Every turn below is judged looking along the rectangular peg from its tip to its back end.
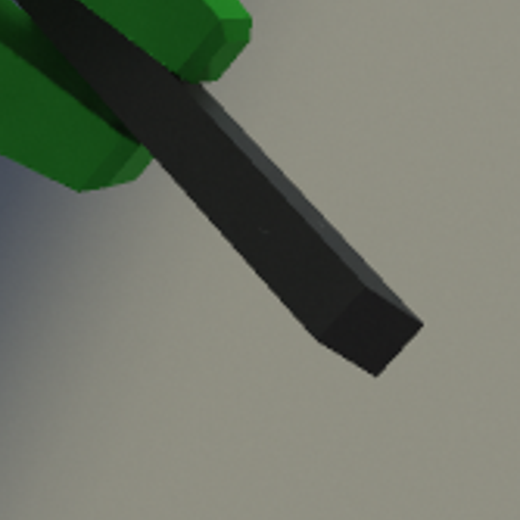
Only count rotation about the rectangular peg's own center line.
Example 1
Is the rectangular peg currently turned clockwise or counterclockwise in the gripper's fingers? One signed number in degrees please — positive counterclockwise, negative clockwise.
-7
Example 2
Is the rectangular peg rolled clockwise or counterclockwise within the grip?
clockwise
